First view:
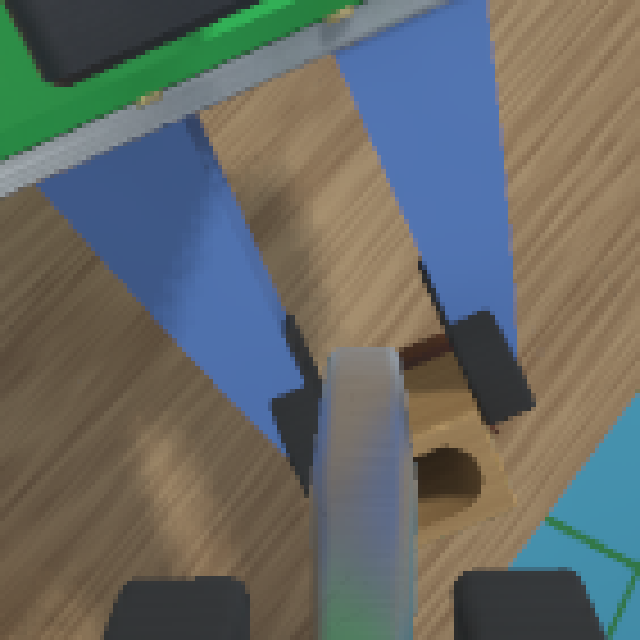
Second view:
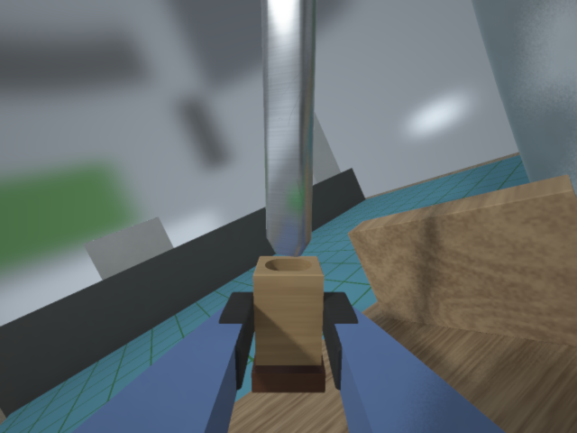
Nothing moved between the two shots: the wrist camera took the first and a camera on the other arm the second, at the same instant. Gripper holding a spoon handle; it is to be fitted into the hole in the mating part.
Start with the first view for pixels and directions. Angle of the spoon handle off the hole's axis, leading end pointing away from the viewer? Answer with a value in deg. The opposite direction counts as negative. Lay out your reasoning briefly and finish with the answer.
Leading end at (363, 357)
50 mm back along its center line: (363, 472)
If it were straight, that would be at (371, 491)
The difference has a component of 19.4 px toward the viewer
At about 8.91 px/mm, that's 19.4 / 8.91 = 2.2 mm
Its back end leans asin(2.2 / 50) = 3° that way, so its leading end points away from the viewer
Answer: 3
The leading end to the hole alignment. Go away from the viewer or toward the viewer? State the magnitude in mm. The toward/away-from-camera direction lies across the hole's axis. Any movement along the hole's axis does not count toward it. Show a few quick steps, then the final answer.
The first view: leading end at (363, 357), hole at (430, 488)
The second view: leading end at (288, 253), hole at (288, 264)
Let g be the gap along the axis, d the offset away from the first view's camera, and s the offset to the right in the first view
s ≈ -7.7 mm
In the first view it looks -20.3 mm out along the axis: 0.39 g + 0.92 d + 0.05 s = -20.3
In the second view it looks 2.7 mm out along the axis: 0.92 g + 0.37 d + 0.1 s = 2.7
Solving: g = 15.0 mm, d = -28.0 mm
Answer: Away, 28.0 mm
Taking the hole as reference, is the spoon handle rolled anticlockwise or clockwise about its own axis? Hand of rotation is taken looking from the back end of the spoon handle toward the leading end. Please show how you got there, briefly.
Across its leading end, its midline runs from (341, 358) to (386, 357)
Matched to the hole, that would run from (343, 366) to (384, 349)
So it's rolled about 22° clockwise
Answer: Clockwise
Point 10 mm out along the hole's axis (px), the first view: (435, 513)
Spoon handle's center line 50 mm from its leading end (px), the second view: (288, 13)
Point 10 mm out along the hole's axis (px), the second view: (288, 239)
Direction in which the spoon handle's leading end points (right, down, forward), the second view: [0.00, 0.97, 0.23]
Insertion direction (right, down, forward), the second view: [0.00, 0.98, 0.18]
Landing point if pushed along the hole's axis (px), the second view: (288, 308)
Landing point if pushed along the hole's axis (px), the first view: (362, 331)
